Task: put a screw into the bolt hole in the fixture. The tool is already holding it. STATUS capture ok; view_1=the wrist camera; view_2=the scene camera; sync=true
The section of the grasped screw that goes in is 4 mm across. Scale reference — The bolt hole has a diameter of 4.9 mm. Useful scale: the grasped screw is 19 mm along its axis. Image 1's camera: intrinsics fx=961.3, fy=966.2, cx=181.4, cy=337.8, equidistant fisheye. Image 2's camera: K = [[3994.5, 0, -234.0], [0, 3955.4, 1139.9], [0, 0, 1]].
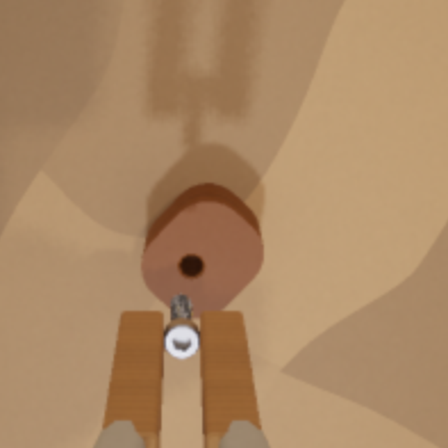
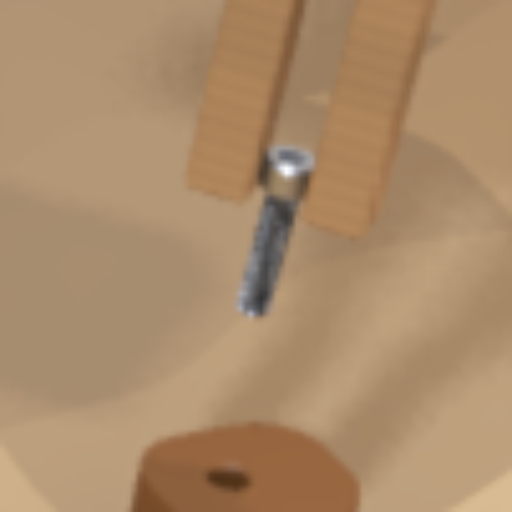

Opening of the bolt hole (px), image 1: [191, 266]
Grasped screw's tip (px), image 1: [181, 303]
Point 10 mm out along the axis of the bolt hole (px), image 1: [190, 283]
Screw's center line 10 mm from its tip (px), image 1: [181, 322]
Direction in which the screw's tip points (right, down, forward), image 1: [-0.01, -0.37, 0.93]
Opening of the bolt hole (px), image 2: [229, 476]
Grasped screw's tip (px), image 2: [252, 309]
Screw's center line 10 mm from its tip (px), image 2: [273, 231]
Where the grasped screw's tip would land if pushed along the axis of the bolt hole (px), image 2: [217, 470]
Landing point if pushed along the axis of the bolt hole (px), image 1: [183, 263]

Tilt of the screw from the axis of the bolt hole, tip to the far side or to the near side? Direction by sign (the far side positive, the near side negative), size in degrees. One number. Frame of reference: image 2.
-2

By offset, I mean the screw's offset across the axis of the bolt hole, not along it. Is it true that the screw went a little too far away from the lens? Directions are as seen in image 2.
Yes

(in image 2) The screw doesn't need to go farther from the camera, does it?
No, it doesn't.

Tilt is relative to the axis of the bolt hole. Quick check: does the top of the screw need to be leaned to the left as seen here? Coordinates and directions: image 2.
Yes.

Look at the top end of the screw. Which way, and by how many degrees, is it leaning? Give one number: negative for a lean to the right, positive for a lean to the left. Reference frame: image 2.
-2°

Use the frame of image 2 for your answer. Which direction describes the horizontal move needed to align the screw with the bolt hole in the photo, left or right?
Right

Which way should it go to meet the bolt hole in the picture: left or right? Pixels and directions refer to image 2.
Right
